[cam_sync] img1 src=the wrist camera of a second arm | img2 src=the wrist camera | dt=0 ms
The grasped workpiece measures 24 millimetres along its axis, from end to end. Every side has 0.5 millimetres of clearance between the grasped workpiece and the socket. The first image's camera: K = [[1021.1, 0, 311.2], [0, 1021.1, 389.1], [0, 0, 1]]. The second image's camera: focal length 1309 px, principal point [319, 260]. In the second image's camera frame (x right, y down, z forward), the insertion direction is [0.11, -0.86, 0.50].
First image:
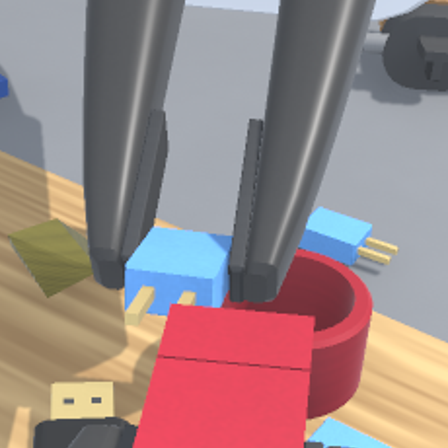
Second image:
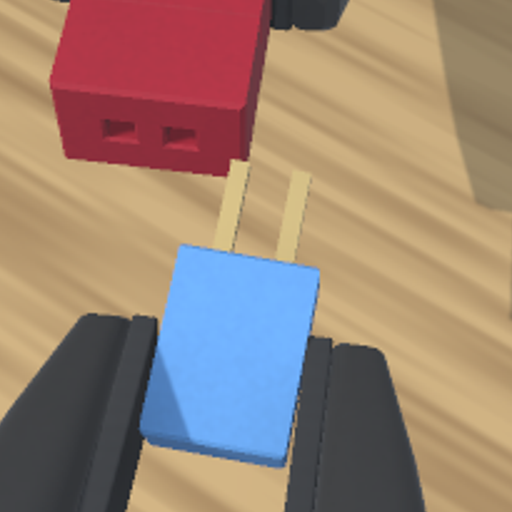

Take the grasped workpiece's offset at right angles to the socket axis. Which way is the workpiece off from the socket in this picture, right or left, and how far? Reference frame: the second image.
Right, 10 mm
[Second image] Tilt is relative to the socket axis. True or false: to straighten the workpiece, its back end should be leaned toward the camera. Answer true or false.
true
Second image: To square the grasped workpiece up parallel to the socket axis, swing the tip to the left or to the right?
left
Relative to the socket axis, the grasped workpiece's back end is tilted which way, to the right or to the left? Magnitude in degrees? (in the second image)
left, 2°
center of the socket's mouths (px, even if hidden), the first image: [241, 345]
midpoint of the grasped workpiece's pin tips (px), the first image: [153, 322]
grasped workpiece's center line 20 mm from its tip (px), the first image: [188, 261]
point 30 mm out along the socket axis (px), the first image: [265, 207]
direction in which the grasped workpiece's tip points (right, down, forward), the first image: [-0.10, 0.46, -0.88]
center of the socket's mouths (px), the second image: [150, 135]
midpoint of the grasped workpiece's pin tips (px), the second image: [271, 169]
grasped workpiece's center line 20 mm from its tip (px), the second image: [222, 405]
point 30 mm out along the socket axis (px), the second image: [77, 472]
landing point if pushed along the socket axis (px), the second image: [275, 147]
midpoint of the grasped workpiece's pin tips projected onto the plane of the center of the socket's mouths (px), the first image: [149, 334]
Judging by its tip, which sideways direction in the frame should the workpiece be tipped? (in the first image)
Right
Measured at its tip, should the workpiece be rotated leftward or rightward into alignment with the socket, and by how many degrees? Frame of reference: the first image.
Rightward, 6°
